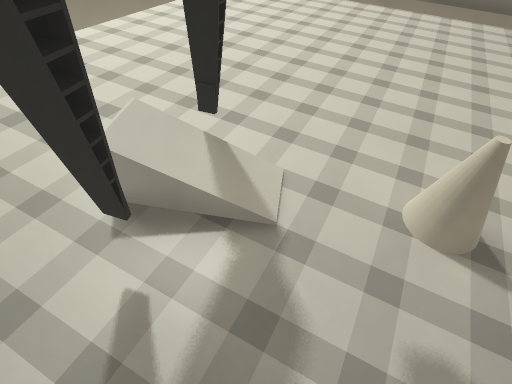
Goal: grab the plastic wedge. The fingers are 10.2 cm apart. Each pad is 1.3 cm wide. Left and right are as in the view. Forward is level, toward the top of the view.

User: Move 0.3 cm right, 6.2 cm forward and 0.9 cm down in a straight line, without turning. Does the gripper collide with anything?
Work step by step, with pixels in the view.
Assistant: Path of the gripper's tip: [171, 152] to [193, 113]
Height above the table: 3.6 cm to 2.7 cm
After 3.6 cm, a finger hits the plastic wedge at [131, 159].
Answer: Yes.
